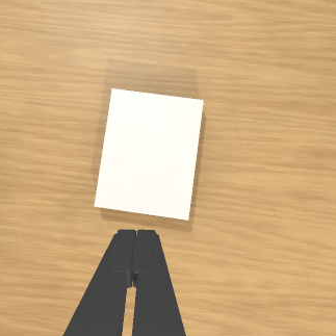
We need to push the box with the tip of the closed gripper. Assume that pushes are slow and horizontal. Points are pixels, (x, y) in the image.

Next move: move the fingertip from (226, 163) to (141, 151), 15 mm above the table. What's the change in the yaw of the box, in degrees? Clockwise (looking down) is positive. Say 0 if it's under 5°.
0

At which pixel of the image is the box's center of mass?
(149, 153)

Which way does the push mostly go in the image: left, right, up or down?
left
